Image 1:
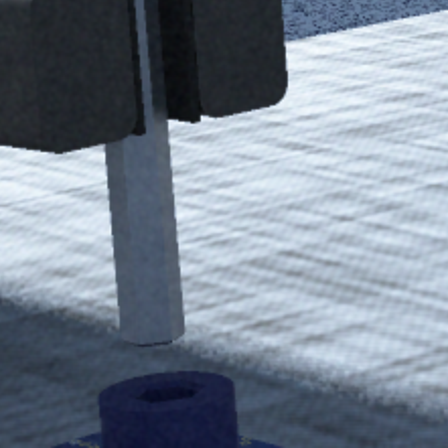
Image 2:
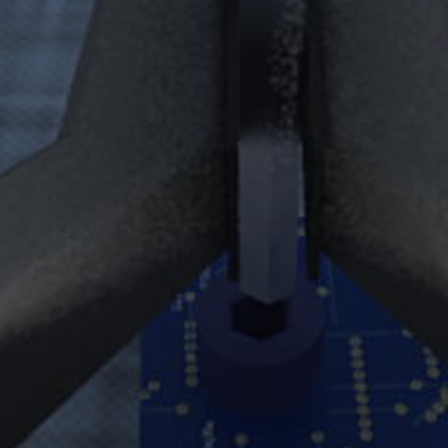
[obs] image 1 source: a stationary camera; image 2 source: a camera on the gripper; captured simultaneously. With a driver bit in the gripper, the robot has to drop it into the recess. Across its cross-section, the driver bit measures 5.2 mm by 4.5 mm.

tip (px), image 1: x=153, y=339
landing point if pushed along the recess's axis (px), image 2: x=267, y=314
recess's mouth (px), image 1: x=166, y=391
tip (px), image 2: x=268, y=281
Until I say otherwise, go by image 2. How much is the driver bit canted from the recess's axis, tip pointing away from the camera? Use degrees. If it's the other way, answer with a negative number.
0
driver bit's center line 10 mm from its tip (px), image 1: x=143, y=218
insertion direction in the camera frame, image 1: [0.07, 0.99, 0.12]
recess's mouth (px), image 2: x=259, y=312
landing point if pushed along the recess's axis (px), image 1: x=158, y=392
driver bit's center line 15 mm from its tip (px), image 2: x=269, y=156
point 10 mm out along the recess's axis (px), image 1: x=156, y=271
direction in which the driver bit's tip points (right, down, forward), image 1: [0.07, 0.99, 0.12]
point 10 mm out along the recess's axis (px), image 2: x=260, y=235
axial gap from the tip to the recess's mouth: 4.4 mm
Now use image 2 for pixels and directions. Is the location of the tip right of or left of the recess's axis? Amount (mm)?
0.7 mm right
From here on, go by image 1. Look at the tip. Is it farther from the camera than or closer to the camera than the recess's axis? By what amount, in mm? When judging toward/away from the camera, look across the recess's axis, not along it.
0.2 mm closer
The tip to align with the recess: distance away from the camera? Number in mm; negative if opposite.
0.2
